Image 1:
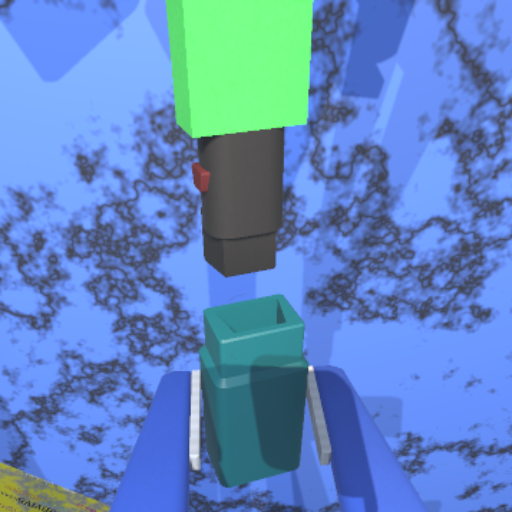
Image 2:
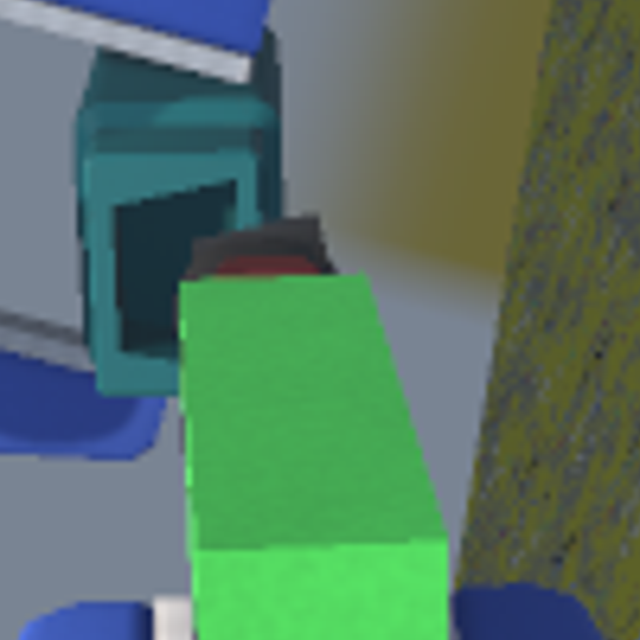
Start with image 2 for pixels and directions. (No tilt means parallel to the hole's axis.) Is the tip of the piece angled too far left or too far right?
Too far left
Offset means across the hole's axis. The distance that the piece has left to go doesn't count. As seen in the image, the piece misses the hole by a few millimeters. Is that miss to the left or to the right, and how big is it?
To the right, 5.7 mm
